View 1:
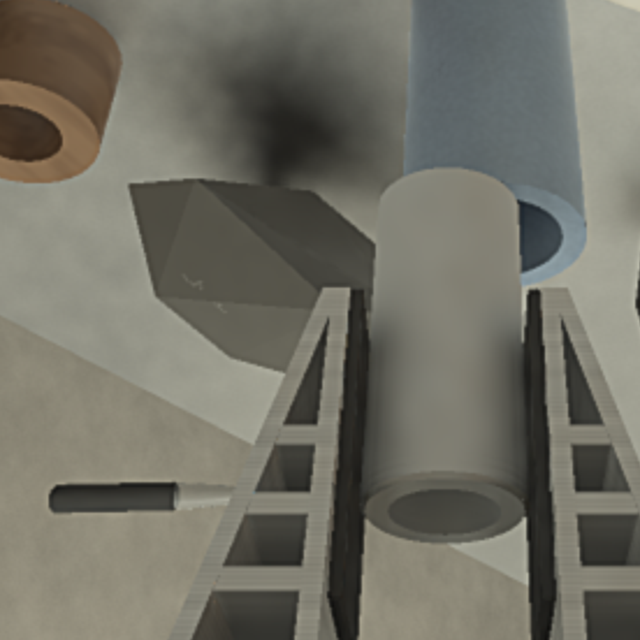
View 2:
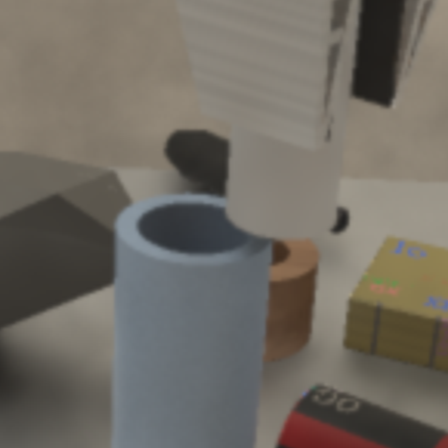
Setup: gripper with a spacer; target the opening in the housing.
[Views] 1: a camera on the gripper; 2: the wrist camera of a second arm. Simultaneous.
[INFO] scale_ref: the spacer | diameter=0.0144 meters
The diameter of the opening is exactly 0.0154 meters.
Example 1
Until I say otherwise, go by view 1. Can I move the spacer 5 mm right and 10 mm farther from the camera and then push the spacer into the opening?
Yes. It's already straight, so go ahead.
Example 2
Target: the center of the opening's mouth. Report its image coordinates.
(493,238)
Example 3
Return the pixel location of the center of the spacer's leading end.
(448,211)
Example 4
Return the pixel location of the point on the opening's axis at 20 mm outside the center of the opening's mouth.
(497,407)
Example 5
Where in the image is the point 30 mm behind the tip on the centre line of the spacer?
(444,499)
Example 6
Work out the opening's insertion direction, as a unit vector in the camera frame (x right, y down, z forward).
[0.00, -0.72, 0.70]
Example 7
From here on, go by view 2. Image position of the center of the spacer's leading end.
(281,214)
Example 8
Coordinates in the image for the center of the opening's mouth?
(195,227)
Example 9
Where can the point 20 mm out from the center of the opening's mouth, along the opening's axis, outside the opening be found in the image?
(202,83)
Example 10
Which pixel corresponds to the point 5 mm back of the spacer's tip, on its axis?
(284,179)
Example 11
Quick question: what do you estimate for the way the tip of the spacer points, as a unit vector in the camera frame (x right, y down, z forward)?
[-0.09, 0.84, 0.54]
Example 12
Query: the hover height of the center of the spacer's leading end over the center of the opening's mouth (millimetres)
3 mm
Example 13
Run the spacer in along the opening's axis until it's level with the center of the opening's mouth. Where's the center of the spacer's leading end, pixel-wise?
(279,238)
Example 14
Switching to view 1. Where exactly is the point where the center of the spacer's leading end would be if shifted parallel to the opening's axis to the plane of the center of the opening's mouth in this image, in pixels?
(448,184)
